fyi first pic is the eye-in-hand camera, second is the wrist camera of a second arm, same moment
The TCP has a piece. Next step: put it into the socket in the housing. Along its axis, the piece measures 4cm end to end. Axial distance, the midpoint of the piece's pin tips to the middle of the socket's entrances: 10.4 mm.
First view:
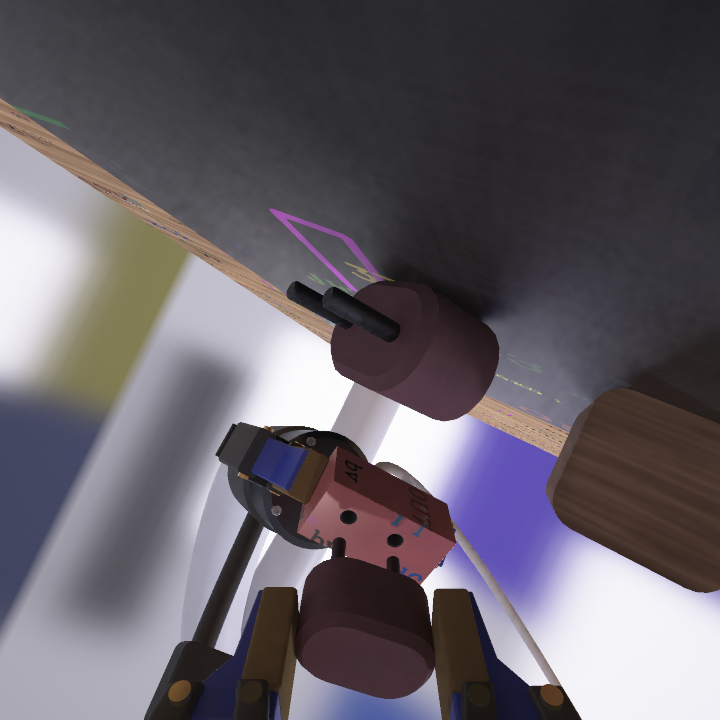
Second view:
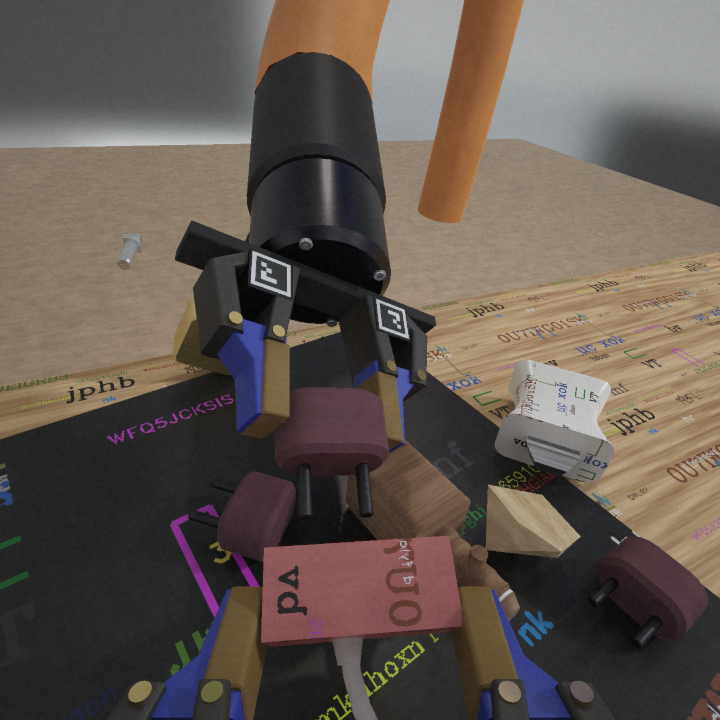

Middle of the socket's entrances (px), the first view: (371, 529)
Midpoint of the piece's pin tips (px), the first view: (366, 550)
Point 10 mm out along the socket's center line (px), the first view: (372, 550)
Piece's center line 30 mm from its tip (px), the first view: (365, 630)
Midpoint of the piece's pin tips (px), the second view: (336, 517)
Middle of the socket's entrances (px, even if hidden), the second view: (343, 553)
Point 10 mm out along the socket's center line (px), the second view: (341, 519)
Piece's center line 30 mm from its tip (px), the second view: (330, 427)
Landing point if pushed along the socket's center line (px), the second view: (337, 553)
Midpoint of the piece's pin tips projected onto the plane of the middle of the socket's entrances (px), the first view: (366, 529)

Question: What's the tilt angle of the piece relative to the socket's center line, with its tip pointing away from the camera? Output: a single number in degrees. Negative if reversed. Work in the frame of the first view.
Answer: +1

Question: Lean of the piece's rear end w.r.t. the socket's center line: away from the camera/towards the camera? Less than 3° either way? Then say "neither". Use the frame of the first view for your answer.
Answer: neither

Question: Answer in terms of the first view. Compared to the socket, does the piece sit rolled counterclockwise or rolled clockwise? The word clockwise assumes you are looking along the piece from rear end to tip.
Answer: Counterclockwise

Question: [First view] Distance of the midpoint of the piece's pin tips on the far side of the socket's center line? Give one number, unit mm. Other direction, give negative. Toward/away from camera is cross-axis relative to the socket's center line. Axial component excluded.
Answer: 0.0

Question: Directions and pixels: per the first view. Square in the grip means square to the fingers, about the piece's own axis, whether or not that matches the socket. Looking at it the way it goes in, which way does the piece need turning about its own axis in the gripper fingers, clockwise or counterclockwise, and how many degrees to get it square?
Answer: 23° counterclockwise
